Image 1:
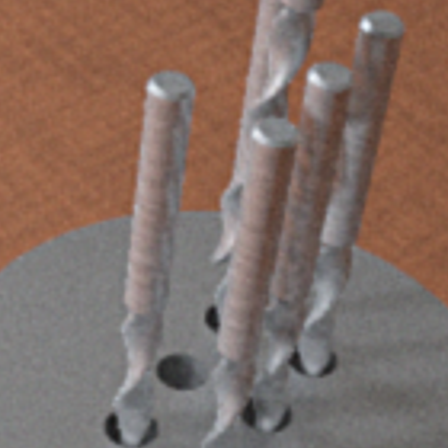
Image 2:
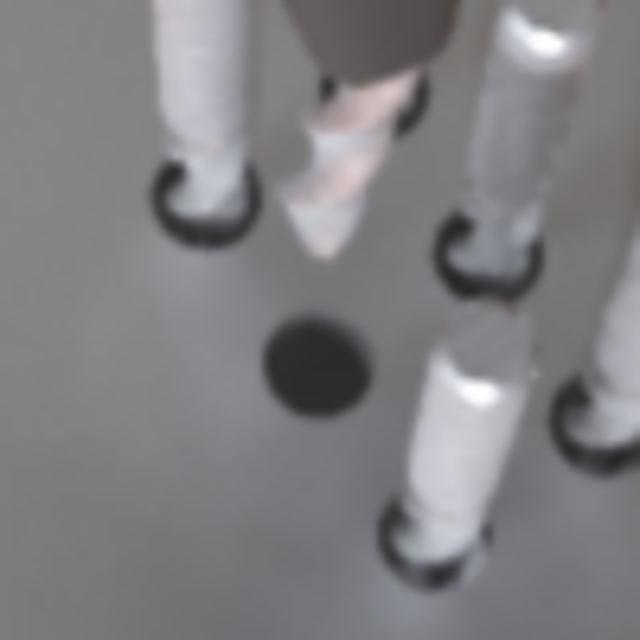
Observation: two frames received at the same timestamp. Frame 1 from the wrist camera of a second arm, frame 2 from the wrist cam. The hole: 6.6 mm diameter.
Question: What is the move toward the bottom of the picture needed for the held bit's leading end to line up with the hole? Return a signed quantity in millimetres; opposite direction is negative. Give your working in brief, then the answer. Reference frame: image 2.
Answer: Leading end at [312, 218], hole at [318, 363]
Gap along the axis ≈ 17.3 mm
Pushed straight in, it lands at [306, 292]
Its miss has a component of 71.1 px toward the top of the picture
Scale that way ≈ 16.91 px/mm
Offset = 71.1 / 16.91 = 4.2 mm
=> +4.2
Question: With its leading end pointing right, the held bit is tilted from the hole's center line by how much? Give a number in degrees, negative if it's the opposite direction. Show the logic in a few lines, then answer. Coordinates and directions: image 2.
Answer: Leading end at [312, 218]
10 mm back along its center line: [334, 161]
If it were straight, that would be at [316, 170]
The difference has a component of 18.1 px right
At about 19.36 px/mm, that's 18.1 / 19.36 = 0.9 mm
Its back end leans asin(0.9 / 10) = 5° that way, so its leading end points left
=> -5
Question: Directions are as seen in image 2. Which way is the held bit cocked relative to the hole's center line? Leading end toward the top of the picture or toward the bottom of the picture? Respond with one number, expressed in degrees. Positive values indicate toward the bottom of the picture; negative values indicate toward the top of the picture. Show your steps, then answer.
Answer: Leading end at [312, 218]
10 mm back along its center line: [334, 161]
If it were straight, that would be at [316, 170]
The difference has a component of 9.5 px toward the top of the picture
At about 18.74 px/mm, that's 9.5 / 18.74 = 0.5 mm
Its back end leans asin(0.5 / 10) = 3° that way, so its leading end points toward the bottom of the picture
=> +3
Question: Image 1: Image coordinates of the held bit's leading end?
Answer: [226, 253]
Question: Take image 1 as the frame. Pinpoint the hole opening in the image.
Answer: [182, 372]
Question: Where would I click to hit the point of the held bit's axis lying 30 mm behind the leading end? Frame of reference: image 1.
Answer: [286, 48]
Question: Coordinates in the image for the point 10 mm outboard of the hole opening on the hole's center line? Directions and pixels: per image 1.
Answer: [190, 311]
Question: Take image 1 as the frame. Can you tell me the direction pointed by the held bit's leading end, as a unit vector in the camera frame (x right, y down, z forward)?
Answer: [-0.21, 0.61, 0.77]
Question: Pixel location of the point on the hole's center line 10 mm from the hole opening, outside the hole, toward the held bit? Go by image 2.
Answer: [322, 325]
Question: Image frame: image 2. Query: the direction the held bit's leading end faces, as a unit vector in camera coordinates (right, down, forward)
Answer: [-0.10, 0.38, 0.92]
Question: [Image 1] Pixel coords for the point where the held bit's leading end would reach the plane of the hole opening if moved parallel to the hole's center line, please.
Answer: [209, 360]
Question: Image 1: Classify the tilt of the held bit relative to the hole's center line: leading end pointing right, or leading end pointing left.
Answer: Left
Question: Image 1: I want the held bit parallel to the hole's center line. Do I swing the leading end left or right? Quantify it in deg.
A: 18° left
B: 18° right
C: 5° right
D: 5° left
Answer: C
